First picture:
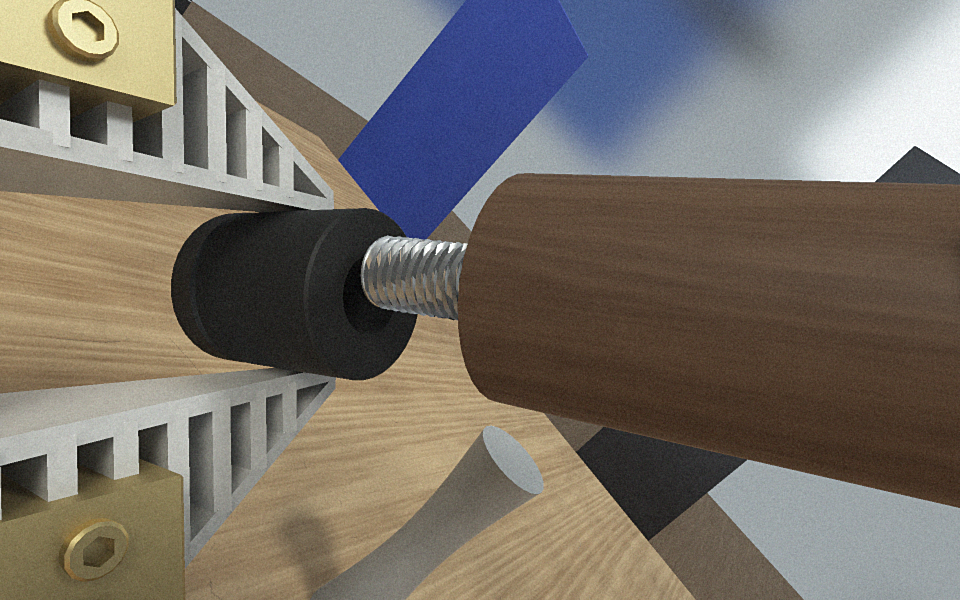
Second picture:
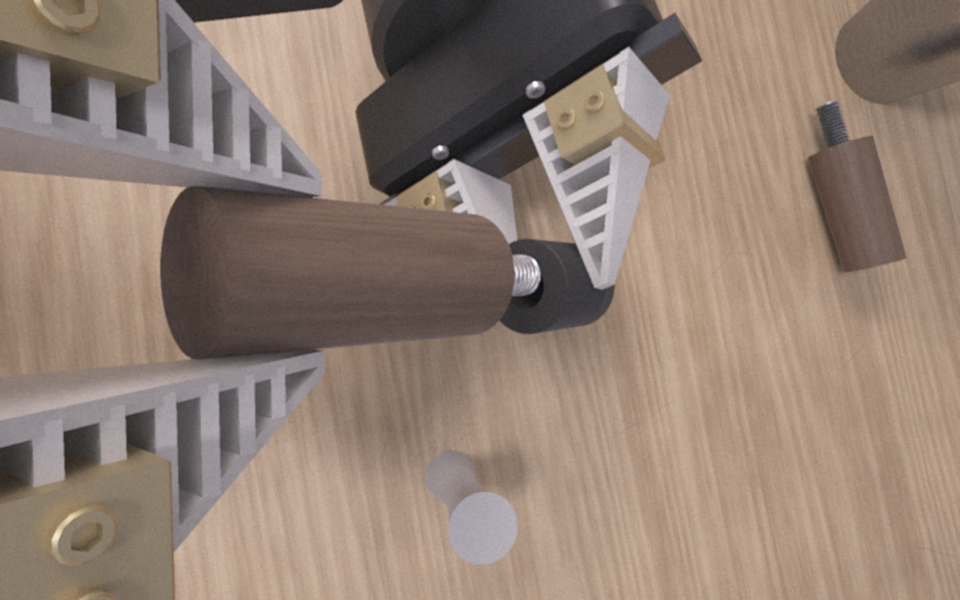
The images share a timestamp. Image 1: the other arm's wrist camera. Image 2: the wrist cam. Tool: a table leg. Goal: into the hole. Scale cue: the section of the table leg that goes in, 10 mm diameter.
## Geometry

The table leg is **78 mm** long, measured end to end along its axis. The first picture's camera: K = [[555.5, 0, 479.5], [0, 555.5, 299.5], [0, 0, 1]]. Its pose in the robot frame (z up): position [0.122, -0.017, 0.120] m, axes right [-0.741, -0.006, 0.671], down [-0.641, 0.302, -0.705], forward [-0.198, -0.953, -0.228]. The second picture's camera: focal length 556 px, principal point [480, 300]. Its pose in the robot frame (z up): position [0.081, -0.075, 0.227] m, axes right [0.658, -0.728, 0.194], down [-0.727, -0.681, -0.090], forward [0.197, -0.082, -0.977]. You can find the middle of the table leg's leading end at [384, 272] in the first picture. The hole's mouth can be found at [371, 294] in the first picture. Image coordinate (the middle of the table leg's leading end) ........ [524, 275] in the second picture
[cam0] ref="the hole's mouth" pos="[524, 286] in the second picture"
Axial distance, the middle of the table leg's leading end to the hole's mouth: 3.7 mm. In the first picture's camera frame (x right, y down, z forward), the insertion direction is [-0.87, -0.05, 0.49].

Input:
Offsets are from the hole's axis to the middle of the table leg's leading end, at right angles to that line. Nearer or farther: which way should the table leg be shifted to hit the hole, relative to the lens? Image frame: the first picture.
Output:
Farther
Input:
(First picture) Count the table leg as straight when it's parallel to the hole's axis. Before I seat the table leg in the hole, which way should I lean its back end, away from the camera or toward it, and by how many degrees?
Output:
Away from the camera, by 2 degrees.
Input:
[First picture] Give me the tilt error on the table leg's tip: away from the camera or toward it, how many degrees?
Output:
Away from the camera, 2°
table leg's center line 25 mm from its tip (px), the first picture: [552, 293]
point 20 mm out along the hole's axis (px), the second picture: [476, 288]
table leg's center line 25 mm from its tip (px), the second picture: [453, 274]
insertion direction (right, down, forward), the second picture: [0.60, -0.04, 0.80]
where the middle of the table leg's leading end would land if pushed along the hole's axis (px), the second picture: [532, 275]
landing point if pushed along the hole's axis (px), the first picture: [363, 271]
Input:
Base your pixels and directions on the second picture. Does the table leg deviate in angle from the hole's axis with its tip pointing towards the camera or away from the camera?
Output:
towards
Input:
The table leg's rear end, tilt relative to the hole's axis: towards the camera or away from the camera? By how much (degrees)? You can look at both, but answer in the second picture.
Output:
4° away
